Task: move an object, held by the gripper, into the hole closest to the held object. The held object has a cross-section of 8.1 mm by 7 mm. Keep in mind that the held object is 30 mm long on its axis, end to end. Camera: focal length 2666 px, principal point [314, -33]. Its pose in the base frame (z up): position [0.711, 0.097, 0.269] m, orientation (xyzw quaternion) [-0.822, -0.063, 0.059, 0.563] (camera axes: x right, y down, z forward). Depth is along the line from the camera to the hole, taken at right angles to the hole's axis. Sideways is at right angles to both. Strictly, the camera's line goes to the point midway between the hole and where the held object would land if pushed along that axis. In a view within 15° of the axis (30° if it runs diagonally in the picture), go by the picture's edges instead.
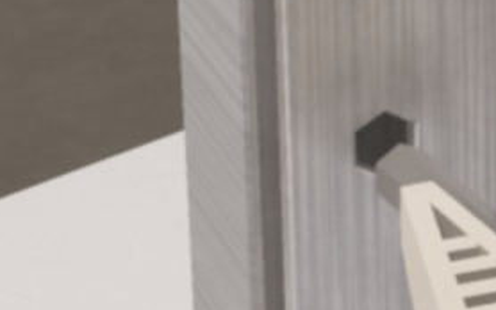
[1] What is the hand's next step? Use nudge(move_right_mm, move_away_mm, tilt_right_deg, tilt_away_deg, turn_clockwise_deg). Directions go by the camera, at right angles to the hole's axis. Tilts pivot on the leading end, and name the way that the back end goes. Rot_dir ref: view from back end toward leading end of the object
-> nudge(0.8, -1.1, -5, -11, 0)

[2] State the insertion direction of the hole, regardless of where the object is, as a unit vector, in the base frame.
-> [-0.48, 0.88, 0.00]

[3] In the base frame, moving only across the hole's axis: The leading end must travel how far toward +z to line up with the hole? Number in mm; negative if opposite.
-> 1.4

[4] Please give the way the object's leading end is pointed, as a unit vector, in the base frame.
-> [-0.63, 0.77, 0.10]

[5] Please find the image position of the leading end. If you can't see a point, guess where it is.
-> [397, 168]

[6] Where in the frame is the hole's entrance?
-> [386, 146]

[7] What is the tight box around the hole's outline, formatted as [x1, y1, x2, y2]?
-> [356, 114, 416, 177]

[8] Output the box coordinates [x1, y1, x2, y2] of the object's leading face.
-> [376, 145, 418, 192]

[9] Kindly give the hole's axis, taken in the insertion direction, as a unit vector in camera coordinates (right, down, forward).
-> [-0.32, -0.33, 0.89]

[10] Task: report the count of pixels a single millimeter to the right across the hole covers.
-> 7.8

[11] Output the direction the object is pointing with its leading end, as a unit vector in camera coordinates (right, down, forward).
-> [-0.49, -0.39, 0.77]

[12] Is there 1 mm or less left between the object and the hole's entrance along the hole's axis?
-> no

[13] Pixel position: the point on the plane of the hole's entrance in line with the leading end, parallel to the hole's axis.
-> [386, 156]
